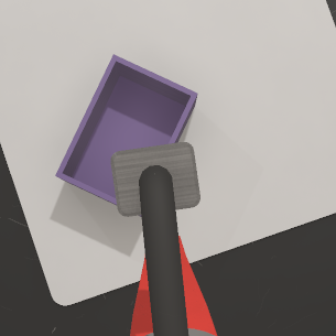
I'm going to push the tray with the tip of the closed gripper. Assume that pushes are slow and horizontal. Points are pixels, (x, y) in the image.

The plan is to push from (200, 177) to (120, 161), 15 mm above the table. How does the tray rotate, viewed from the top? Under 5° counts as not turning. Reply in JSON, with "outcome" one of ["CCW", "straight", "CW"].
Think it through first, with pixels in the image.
In the image, it goes mostly left.
The center of mass is at (128, 140).
The push's line passes below the center of mass.
Pushing left, below the center of mass, turns it clockwise.
Answer: {"outcome": "CW"}
